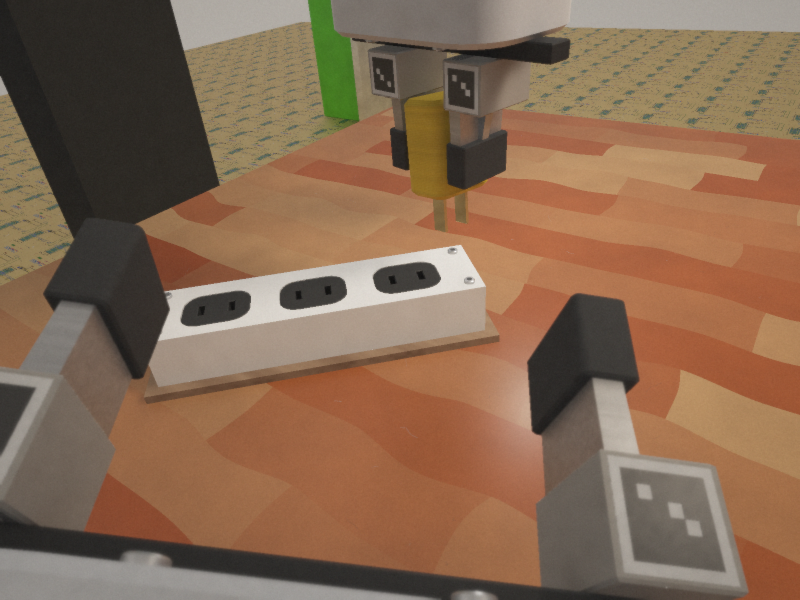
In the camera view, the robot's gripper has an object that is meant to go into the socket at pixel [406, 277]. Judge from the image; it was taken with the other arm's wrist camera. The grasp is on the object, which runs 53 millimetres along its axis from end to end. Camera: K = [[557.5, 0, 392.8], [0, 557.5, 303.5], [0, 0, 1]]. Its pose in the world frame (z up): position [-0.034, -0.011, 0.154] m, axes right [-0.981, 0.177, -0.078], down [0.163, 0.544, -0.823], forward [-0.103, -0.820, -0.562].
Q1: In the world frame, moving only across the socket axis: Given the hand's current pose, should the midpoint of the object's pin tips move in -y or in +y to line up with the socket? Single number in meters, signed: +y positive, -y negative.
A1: 0.0034

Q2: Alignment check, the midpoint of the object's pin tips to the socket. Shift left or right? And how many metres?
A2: Left, 0.0207 m

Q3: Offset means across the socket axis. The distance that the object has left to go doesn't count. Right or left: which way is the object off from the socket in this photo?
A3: It's off to the right.

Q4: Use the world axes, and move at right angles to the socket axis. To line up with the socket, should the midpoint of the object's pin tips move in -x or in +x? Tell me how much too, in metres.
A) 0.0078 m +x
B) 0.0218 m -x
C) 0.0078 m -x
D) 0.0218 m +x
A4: D

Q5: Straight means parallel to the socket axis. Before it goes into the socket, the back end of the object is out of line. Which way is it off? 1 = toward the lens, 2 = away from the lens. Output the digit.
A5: 2

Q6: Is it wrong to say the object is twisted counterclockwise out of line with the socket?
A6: No

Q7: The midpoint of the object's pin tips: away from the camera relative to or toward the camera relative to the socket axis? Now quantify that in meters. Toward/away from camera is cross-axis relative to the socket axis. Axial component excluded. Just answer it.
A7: Away, 0.0078 m

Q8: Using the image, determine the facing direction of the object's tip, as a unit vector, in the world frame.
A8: [0.00, 0.13, -0.99]

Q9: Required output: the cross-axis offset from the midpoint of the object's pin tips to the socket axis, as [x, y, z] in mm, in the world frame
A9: [21.8, 3.4, 0.0]

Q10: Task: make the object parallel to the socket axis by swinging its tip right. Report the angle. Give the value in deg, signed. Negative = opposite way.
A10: -1

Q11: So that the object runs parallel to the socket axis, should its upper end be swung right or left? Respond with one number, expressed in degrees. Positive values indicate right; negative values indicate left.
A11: 1
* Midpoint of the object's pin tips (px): (451, 226)
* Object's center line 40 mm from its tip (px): (446, 130)
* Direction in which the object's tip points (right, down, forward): [0.10, 0.89, 0.45]
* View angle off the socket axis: 58°
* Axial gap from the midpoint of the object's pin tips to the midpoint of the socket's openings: 0.0191 m
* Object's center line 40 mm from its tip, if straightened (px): (450, 133)
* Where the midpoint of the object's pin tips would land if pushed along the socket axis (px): (452, 265)
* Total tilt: 7°
